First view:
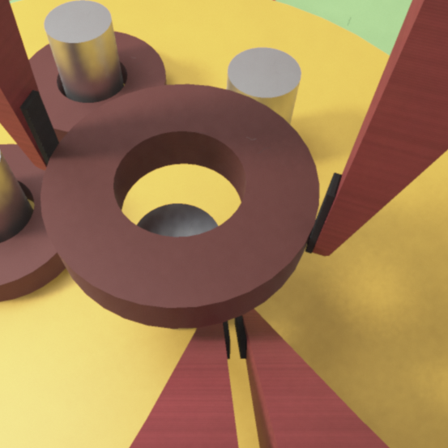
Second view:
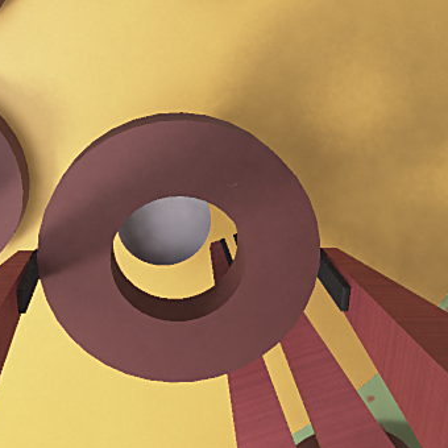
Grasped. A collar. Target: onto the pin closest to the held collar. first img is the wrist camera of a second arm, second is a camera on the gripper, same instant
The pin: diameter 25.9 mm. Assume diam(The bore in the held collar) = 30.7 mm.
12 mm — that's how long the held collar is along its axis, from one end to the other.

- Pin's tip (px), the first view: (176, 240)
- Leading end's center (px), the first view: (181, 210)
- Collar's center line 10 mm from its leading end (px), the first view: (180, 186)
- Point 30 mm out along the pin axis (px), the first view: (170, 170)
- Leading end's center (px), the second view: (175, 242)
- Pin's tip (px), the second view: (163, 222)
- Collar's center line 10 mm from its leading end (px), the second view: (177, 257)
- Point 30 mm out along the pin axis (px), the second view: (168, 265)
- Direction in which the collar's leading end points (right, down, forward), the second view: [0.02, -0.31, 0.95]
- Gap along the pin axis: 15.5 mm
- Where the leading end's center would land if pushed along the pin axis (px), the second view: (171, 222)
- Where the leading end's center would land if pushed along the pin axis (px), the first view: (184, 242)

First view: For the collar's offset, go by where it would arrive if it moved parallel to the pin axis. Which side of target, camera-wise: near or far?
Near.

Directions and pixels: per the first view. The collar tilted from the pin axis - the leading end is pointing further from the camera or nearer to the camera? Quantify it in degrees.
0 deg
